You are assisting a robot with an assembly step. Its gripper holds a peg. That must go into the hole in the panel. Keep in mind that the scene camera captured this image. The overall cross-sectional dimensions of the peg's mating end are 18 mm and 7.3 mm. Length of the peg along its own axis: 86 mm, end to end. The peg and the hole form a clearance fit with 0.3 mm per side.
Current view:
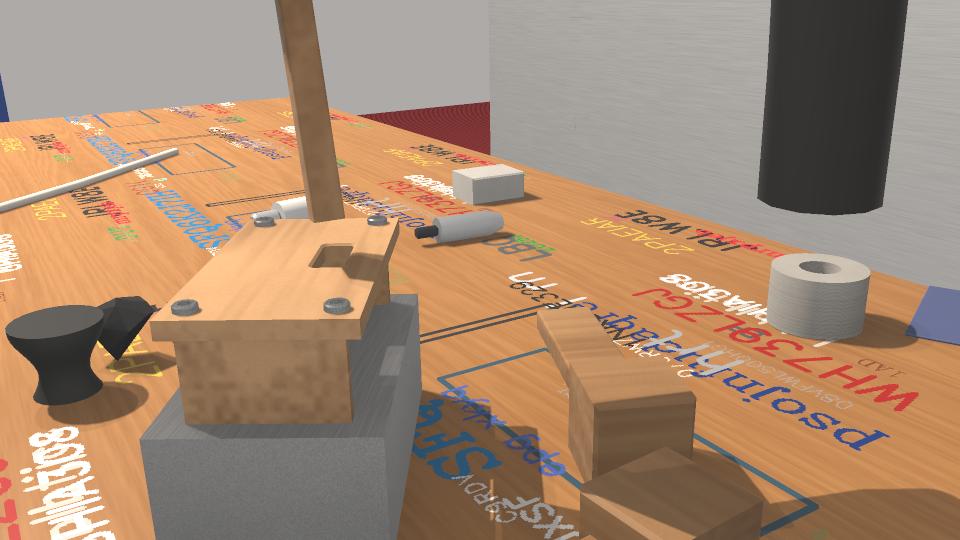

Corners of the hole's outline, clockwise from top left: [324, 244], [354, 243], [342, 266], [309, 267]
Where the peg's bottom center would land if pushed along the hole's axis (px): [329, 259]
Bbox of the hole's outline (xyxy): [309, 243, 354, 267]
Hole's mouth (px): [332, 254]
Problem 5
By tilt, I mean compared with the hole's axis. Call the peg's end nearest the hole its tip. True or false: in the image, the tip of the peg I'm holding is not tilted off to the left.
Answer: True
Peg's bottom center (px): [326, 218]
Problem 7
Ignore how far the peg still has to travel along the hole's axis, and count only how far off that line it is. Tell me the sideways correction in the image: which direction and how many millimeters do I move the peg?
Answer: Right, 0.8 mm
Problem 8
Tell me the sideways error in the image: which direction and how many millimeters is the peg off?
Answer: Left, 0.8 mm
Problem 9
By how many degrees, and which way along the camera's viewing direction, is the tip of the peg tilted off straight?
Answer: 11° toward the camera
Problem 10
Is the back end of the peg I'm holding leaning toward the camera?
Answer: No.
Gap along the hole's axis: 10.5 mm
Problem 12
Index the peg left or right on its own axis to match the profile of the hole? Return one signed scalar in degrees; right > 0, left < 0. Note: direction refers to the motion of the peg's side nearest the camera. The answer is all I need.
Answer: -17
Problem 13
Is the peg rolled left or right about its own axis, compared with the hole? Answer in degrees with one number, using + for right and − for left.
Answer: +17
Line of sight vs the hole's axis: 73°
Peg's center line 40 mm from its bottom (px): [300, 49]
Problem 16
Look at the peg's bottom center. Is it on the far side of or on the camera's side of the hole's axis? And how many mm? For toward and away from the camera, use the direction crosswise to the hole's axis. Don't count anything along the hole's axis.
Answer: Camera's side, 3.9 mm
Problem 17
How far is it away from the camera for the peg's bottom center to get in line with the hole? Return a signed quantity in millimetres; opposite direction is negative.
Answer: +3.9
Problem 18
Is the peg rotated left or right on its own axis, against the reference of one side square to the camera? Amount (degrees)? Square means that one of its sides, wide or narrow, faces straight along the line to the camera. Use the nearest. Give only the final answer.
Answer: Right, 4°
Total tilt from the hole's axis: 12°
